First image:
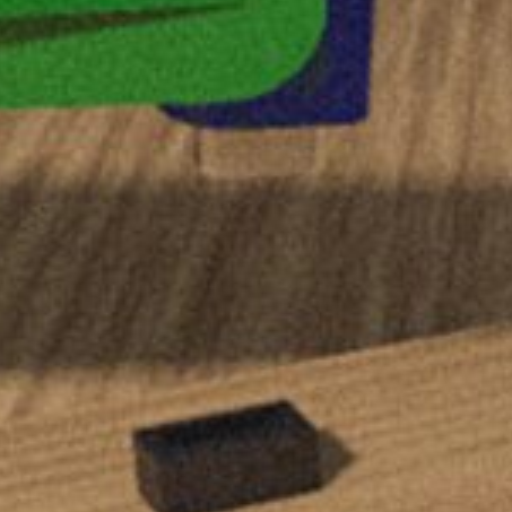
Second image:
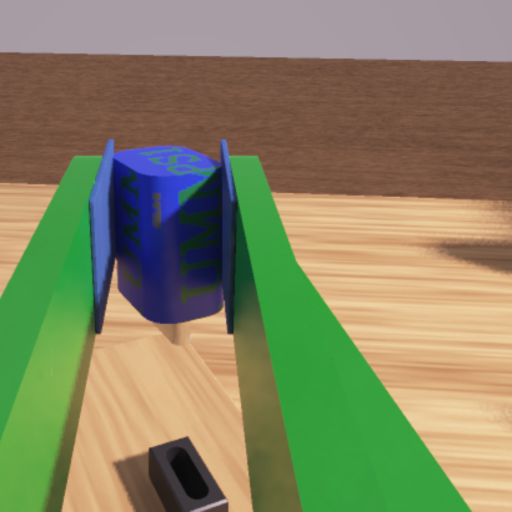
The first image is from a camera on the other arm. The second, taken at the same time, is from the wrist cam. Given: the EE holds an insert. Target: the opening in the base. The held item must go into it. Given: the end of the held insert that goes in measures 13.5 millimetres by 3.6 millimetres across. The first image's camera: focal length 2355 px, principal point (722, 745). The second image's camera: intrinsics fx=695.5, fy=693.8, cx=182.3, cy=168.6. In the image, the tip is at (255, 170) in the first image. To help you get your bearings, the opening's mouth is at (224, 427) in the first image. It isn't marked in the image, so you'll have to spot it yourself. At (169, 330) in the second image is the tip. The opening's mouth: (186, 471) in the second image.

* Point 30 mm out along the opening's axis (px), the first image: (202, 170)
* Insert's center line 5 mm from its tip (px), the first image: (257, 124)
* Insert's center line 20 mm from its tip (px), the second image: (167, 229)
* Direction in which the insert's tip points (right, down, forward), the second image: [0.02, 0.97, 0.24]
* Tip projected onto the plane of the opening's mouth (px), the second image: (170, 451)
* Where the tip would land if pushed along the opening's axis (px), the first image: (274, 414)
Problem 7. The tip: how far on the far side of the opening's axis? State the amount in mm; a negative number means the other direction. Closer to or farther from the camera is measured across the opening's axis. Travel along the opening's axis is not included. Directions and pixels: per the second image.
5
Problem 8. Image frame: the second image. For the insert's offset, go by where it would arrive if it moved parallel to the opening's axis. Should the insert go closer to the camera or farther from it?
Closer
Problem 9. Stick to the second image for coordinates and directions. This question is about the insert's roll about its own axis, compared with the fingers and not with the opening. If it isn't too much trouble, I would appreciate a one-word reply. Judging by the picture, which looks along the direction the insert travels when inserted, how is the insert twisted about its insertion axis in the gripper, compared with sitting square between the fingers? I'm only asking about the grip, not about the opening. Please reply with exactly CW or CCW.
CCW
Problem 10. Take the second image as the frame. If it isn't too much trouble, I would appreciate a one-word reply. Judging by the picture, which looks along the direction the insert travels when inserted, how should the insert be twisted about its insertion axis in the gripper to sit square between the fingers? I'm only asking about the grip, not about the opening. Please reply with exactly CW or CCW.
CW
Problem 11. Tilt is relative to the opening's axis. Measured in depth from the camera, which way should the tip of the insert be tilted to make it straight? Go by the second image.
Away from the camera
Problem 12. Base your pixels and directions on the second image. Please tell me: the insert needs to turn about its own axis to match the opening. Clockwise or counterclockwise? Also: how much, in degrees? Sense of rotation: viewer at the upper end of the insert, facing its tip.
2 deg clockwise
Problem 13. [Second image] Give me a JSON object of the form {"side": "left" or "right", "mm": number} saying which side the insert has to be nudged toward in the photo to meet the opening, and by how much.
{"side": "right", "mm": 3}
